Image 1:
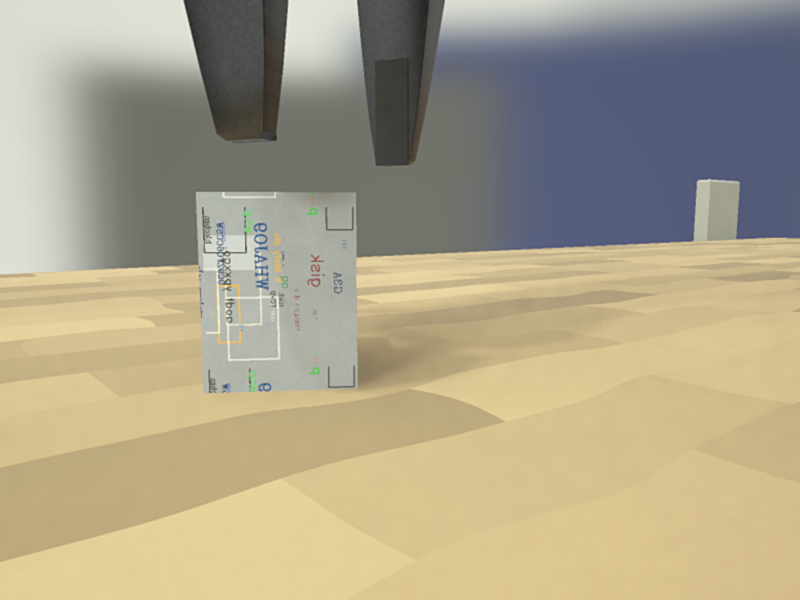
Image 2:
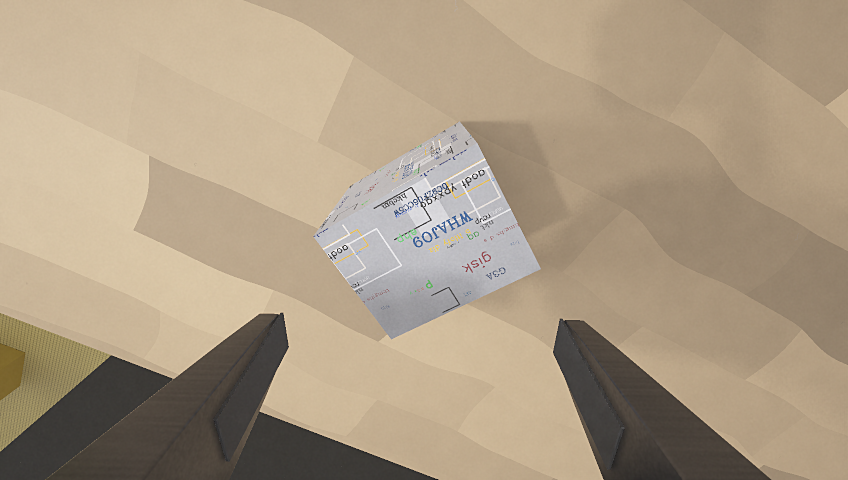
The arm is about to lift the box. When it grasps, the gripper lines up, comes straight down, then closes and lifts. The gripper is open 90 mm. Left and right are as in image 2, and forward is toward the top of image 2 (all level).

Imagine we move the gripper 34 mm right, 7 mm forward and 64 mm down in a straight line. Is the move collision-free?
No
